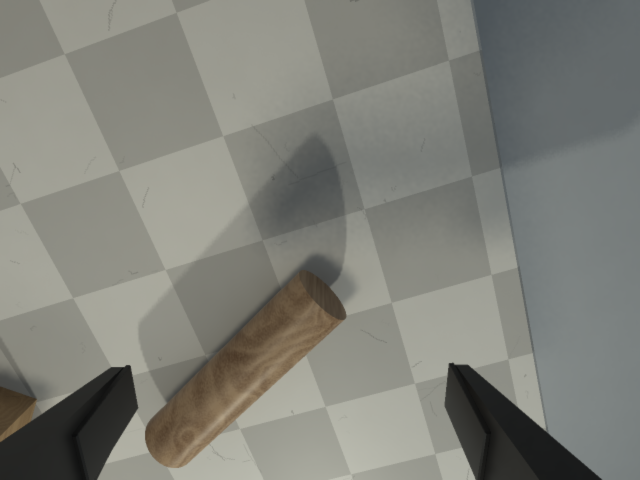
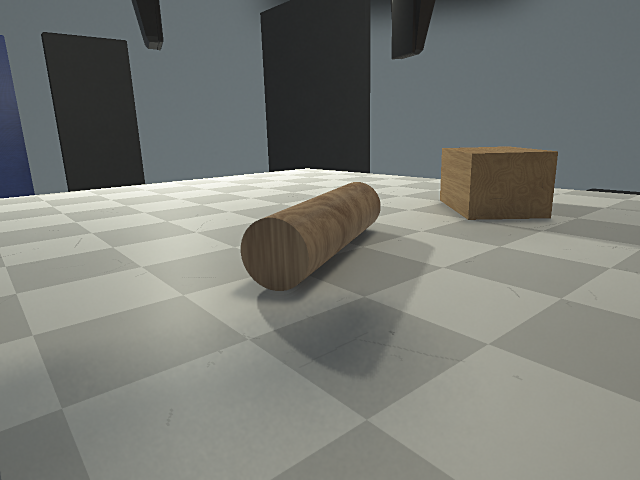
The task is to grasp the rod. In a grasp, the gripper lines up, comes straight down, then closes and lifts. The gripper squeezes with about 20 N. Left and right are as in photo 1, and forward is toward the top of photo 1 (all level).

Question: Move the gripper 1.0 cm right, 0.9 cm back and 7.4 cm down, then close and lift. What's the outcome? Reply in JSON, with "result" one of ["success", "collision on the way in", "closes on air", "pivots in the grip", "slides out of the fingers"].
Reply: {"result": "slides out of the fingers"}

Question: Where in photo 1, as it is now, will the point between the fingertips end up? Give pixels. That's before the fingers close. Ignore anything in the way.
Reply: (322, 301)

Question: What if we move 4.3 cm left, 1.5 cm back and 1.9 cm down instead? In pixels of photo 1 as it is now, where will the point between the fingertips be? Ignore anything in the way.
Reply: (175, 386)

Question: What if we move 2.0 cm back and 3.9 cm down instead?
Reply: (298, 363)

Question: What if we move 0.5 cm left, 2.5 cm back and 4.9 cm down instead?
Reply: (287, 360)

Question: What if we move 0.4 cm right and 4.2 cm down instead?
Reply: (308, 317)

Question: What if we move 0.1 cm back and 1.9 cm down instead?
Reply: (294, 351)

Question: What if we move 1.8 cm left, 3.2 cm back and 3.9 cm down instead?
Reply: (256, 389)

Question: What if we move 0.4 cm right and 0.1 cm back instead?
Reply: (302, 387)

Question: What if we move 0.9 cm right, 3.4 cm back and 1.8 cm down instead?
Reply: (320, 429)
